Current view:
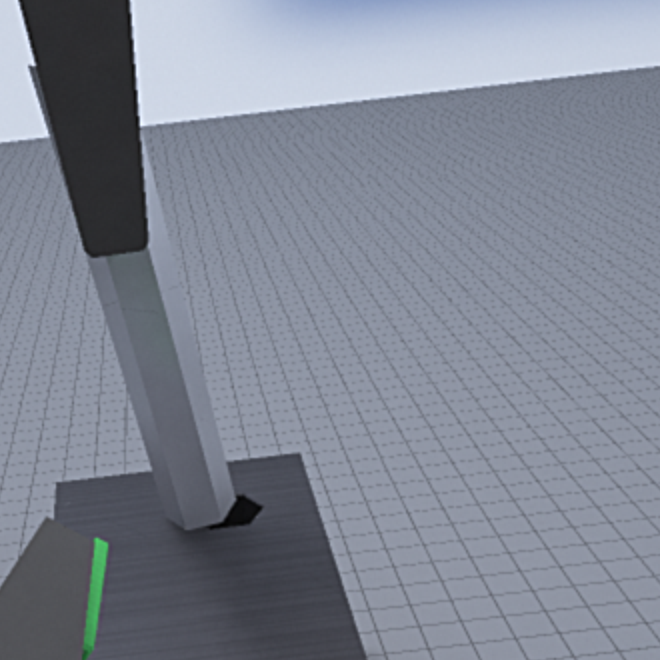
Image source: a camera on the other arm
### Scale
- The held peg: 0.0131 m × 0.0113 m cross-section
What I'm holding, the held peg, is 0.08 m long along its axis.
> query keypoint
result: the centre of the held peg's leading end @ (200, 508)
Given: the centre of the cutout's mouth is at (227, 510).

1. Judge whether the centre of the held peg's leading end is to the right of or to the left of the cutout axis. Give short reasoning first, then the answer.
Tip at (200, 508), cutout at (227, 510)
Gap along the axis ≈ 1.1 mm
Pushed straight in, it lands at (201, 513)
Its miss has a component of 25.7 px to the left
Scale that way ≈ 5.48 px/mm
Offset = 25.7 / 5.48 = 4.7 mm
=> Left
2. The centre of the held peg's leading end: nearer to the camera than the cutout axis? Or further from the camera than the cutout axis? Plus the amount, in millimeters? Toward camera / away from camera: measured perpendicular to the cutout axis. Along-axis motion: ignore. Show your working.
Tip at (200, 508), cutout at (227, 510)
Gap along the axis ≈ 1.1 mm
Pushed straight in, it lands at (201, 513)
Its miss has a component of 0.1 px nearer to the camera
Scale that way ≈ 2.71 px/mm
Offset = 0.1 / 2.71 = 0.0 mm
=> 0.0 mm
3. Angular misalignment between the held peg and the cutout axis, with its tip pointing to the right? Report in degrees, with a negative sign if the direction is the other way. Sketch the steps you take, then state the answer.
Tip at (200, 508)
30 mm back along its center line: (160, 364)
If it were straight, that would be at (182, 352)
The difference has a component of 23.3 px to the left
At about 6.0 px/mm, that's 23.3 / 6.0 = 3.9 mm
Its tail end leans asin(3.9 / 30) = 7° that way, so its tip points to the right
=> 7
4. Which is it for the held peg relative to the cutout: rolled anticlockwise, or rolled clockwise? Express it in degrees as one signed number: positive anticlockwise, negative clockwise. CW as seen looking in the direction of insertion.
1
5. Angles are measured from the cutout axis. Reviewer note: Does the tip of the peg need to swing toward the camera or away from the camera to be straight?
The tip needs to swing 6° toward the camera.
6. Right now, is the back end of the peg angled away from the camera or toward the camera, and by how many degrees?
Toward the camera, 6 degrees
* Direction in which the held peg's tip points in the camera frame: [0.22, 0.75, 0.63]
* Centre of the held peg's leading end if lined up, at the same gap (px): (226, 505)
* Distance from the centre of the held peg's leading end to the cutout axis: 4.7 mm
